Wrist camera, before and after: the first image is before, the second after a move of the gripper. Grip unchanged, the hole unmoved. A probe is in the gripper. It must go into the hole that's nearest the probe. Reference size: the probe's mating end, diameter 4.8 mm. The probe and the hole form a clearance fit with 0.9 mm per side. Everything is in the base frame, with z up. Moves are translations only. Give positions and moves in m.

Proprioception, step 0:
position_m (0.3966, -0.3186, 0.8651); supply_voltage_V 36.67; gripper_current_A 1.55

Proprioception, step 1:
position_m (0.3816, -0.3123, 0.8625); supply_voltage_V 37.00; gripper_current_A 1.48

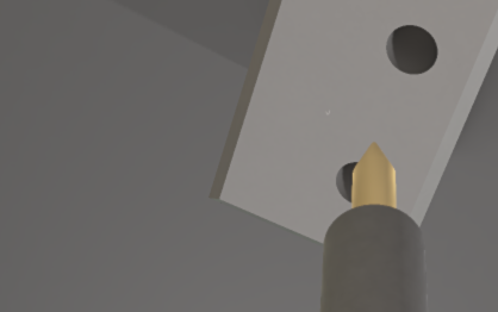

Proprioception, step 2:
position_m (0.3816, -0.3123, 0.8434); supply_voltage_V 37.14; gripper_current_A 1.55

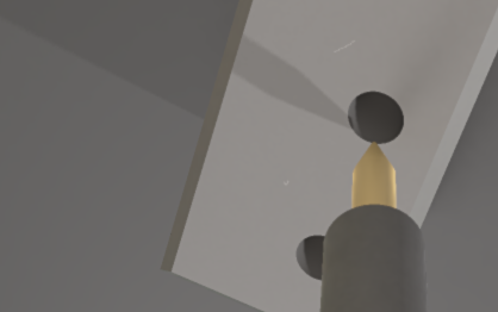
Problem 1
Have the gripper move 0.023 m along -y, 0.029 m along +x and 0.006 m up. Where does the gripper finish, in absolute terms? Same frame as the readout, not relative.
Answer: (0.4106, -0.3353, 0.8494)

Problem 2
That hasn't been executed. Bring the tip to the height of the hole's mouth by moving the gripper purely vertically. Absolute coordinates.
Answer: (0.3816, -0.3123, 0.8421)
